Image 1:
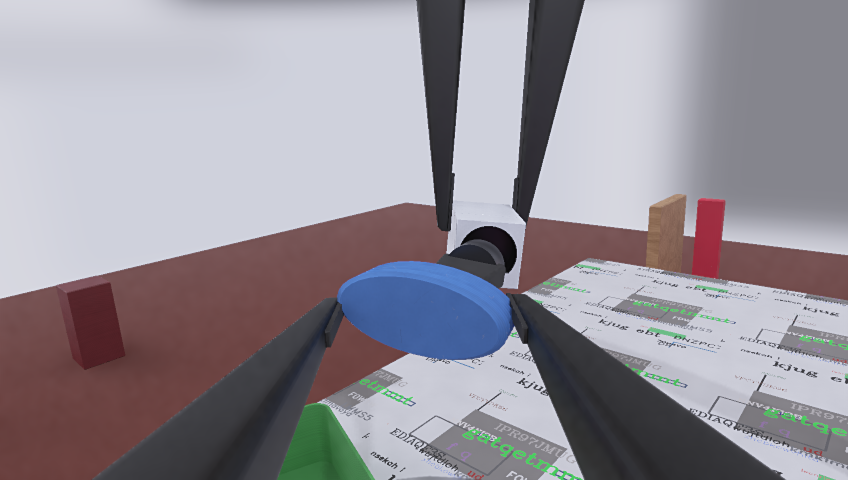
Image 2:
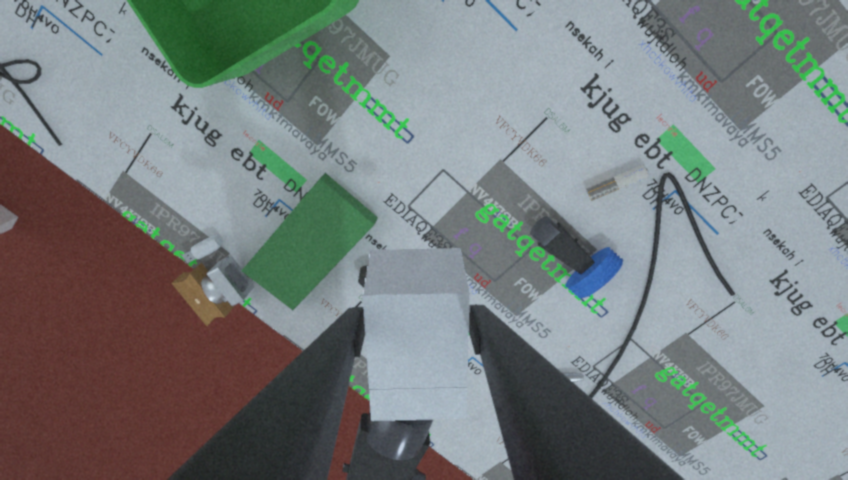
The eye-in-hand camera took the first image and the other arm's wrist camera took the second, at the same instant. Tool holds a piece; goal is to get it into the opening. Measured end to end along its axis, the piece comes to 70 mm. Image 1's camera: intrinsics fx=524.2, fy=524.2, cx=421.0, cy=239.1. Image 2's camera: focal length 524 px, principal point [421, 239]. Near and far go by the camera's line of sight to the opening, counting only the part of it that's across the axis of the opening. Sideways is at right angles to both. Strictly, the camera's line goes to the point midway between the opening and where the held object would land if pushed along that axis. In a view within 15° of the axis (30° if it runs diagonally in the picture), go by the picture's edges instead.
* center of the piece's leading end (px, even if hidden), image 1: [479, 264]
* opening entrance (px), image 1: [487, 254]
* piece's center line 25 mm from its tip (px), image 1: [461, 279]
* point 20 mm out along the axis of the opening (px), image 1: [494, 269]
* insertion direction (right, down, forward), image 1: [0.00, -0.24, 0.97]
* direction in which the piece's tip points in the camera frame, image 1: [0.34, -0.15, 0.93]
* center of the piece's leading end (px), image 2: [405, 404]
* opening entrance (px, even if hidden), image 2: [418, 389]
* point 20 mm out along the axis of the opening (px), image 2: [419, 438]
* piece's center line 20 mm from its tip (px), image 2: [386, 451]
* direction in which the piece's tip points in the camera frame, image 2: [0.33, -0.89, -0.32]
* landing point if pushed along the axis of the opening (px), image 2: [405, 384]
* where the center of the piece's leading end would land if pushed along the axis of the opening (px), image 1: [477, 259]
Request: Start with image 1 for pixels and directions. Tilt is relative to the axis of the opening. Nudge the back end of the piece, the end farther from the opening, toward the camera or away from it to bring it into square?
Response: Away from it
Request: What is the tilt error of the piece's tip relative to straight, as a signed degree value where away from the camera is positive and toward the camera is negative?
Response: +12.2°
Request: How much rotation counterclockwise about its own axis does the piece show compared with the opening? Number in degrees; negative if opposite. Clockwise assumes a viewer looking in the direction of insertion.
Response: -2.0
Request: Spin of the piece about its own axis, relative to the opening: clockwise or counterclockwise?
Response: clockwise
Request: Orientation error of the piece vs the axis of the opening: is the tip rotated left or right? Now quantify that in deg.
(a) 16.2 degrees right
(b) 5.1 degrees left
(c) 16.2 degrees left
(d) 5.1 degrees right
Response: a
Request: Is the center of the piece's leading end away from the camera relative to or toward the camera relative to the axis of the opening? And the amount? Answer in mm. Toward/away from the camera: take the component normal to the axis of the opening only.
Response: 0.2 mm away
